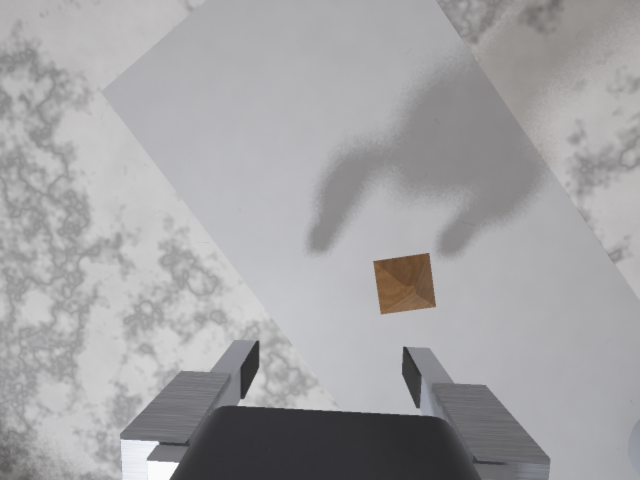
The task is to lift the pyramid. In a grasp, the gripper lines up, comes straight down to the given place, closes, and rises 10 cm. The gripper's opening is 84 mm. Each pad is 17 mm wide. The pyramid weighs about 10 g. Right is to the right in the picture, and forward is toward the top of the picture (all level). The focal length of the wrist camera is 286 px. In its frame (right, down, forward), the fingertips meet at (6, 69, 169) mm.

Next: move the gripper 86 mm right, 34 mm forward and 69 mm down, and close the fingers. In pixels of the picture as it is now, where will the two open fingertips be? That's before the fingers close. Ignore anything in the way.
(385, 274) and (491, 277)

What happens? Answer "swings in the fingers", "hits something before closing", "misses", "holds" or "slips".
slips
